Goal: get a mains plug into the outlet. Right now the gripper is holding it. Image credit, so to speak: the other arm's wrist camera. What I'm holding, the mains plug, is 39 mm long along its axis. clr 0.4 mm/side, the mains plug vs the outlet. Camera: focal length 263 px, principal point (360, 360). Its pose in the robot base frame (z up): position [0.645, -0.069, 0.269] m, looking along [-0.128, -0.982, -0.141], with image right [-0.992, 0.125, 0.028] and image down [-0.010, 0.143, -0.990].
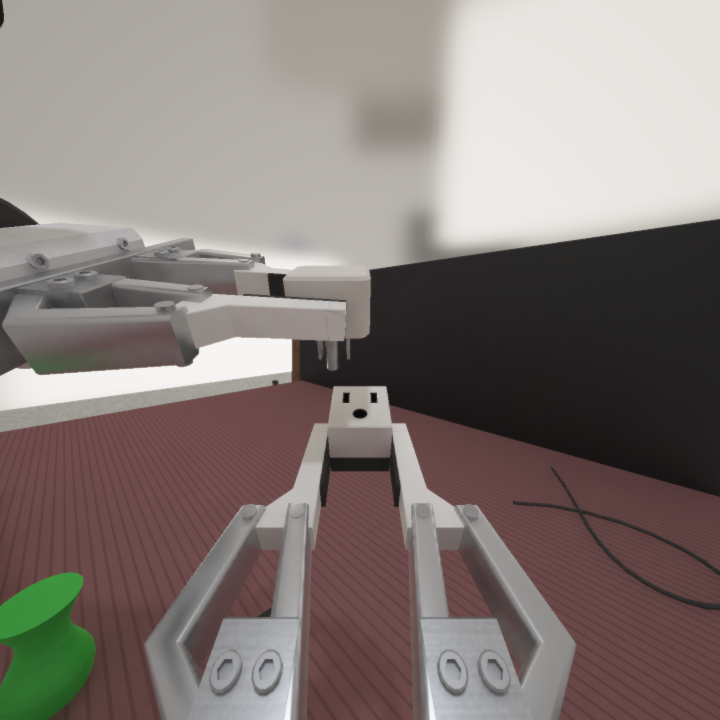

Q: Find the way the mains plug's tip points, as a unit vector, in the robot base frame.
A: [-0.07, -0.34, -0.94]
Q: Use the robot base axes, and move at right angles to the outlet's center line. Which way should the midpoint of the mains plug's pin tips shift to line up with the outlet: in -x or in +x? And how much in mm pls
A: -x, 10.4 mm
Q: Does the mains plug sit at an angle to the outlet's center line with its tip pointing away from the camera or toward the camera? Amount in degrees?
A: Toward, 1 degree
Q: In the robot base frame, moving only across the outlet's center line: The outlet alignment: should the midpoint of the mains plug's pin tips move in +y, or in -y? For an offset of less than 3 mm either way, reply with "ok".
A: +y
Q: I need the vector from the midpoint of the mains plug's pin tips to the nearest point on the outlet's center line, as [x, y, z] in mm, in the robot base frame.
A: [-10.4, 10.6, -3.3]
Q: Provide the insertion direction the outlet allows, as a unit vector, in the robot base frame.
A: [-0.07, -0.36, -0.93]
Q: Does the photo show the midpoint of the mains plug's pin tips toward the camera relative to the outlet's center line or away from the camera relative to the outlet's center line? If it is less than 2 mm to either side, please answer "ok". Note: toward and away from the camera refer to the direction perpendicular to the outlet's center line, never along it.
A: Away
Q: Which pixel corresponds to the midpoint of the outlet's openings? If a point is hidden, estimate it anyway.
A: (359, 404)
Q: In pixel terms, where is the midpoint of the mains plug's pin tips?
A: (334, 362)
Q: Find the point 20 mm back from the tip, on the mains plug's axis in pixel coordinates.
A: (331, 319)
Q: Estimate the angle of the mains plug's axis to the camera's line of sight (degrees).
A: 61 degrees
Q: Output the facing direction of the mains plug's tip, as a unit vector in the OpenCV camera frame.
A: [0.00, 0.88, 0.47]
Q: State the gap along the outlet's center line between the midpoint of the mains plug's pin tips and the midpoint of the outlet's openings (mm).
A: 16.0 mm
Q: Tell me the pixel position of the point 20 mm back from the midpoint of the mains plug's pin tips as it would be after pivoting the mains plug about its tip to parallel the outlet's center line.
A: (331, 319)
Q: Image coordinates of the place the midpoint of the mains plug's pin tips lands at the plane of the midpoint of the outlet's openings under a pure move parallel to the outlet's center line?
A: (335, 391)
